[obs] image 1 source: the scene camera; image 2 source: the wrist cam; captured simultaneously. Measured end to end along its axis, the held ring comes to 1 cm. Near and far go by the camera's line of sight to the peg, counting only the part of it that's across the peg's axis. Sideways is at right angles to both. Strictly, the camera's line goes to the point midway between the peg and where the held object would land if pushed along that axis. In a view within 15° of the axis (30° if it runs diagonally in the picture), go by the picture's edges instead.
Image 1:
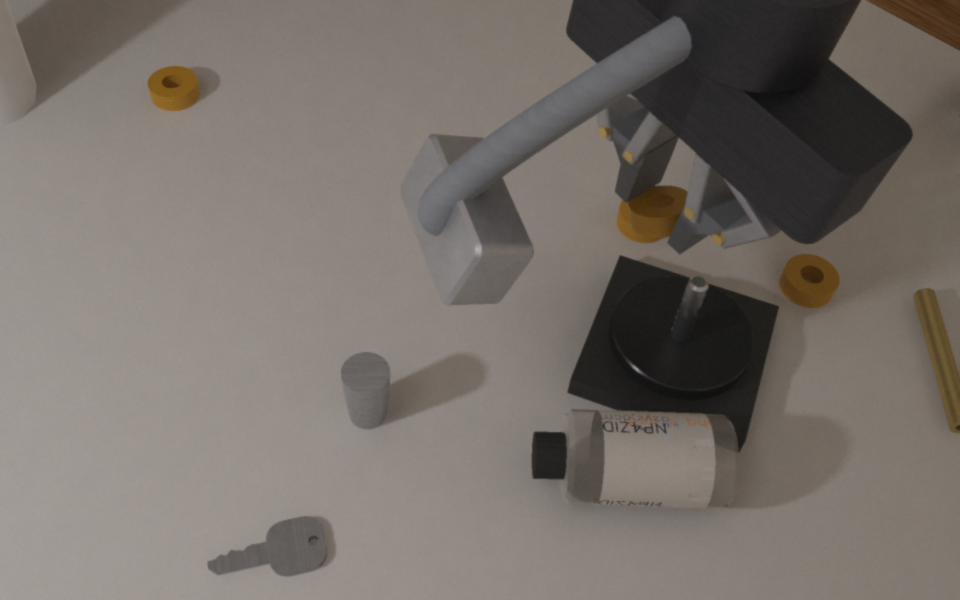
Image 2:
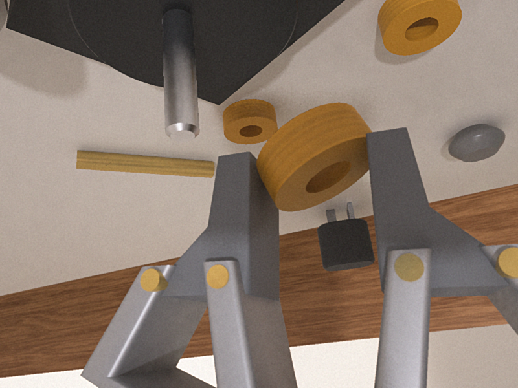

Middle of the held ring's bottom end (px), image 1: (661, 221)
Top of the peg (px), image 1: (699, 281)
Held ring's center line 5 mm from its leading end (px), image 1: (660, 211)
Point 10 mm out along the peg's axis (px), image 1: (704, 266)
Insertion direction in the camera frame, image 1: [-0.06, 0.62, 0.78]
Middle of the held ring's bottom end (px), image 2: (307, 143)
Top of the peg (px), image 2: (182, 136)
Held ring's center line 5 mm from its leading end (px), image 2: (317, 160)
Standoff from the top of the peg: 7.7 mm
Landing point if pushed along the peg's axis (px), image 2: (302, 115)
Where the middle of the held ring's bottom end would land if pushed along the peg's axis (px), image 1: (657, 233)

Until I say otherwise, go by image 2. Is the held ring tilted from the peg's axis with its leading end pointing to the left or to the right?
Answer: Left

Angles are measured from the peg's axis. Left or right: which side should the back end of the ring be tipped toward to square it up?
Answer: Left

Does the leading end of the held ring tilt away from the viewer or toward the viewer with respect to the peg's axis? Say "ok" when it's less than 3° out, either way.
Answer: Away

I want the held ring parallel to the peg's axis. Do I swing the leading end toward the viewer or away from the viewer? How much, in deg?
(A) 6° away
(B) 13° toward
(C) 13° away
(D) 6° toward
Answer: D

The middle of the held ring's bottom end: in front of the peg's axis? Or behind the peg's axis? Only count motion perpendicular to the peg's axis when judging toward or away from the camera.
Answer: In front

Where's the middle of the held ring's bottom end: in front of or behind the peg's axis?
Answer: In front
